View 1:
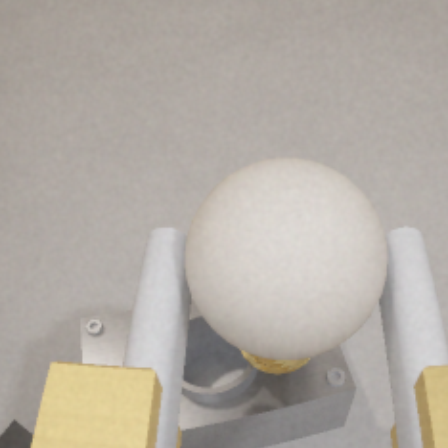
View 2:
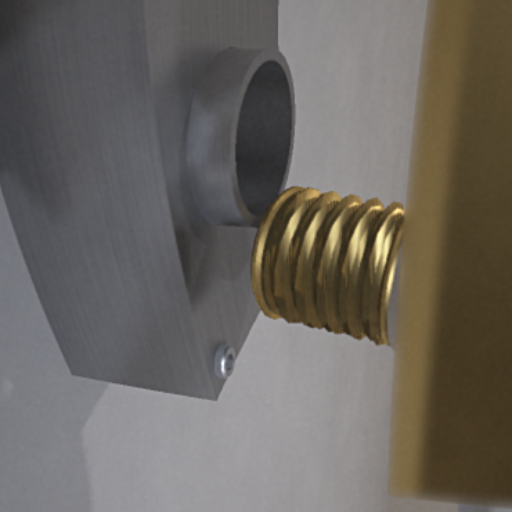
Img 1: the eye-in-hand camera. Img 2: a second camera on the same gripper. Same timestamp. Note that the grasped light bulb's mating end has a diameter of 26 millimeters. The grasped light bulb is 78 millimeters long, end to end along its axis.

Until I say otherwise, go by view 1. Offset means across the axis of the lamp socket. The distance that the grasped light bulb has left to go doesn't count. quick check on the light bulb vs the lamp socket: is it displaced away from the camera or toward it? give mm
away from the camera, 1.1 mm
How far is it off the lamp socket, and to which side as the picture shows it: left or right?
22.0 mm to the right
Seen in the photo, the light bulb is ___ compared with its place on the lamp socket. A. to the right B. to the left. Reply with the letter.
A
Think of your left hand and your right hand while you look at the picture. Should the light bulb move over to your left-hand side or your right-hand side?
It should move over to the left-hand side.
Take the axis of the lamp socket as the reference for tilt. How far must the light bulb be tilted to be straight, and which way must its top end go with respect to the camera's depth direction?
11.0 degrees, top end away from the camera
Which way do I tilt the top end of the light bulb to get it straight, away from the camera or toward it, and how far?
Away from the camera, 11.0 degrees
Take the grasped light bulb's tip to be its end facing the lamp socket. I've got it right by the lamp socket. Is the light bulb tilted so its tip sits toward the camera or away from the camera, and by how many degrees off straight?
Tip away from the camera, 11.0°
